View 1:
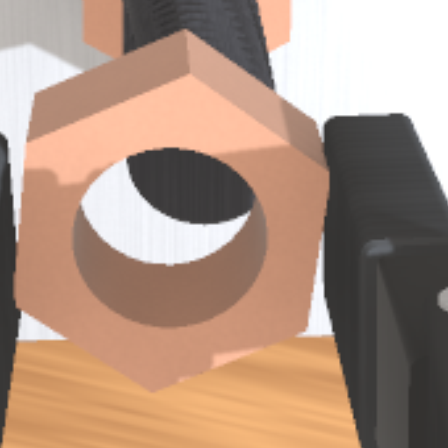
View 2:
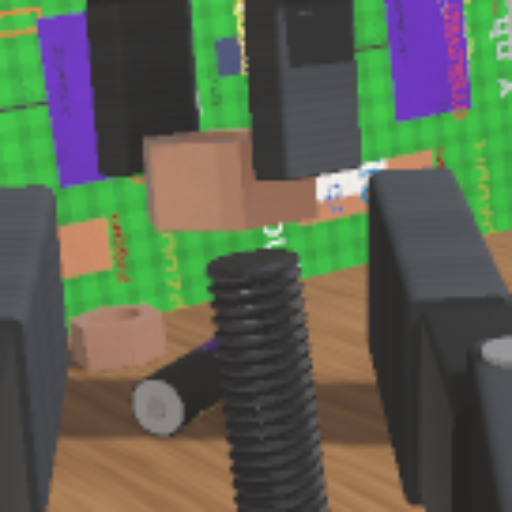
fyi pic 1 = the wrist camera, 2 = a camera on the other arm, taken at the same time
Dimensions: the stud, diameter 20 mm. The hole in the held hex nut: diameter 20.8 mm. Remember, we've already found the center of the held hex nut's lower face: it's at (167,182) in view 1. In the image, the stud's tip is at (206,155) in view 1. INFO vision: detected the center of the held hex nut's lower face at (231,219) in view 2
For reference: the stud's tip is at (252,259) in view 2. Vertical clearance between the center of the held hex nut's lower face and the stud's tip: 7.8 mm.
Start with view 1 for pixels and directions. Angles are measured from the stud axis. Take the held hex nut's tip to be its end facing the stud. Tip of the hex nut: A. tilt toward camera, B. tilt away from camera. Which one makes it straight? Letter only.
A
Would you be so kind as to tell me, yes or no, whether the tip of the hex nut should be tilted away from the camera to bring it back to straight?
No
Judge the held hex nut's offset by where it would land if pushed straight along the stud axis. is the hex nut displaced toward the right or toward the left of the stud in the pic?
toward the left
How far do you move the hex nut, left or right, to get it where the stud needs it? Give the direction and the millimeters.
4.8 mm right
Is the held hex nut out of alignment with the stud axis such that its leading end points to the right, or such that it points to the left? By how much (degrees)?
0.2 degrees right
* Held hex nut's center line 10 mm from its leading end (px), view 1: (169,214)
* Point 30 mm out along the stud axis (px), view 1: (219,276)
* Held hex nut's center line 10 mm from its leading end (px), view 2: (228,170)
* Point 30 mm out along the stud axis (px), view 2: (234,110)
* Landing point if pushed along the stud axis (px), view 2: (236,257)
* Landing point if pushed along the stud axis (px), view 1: (166,154)
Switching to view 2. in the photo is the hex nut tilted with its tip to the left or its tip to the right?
left
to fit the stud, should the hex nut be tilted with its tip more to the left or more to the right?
right
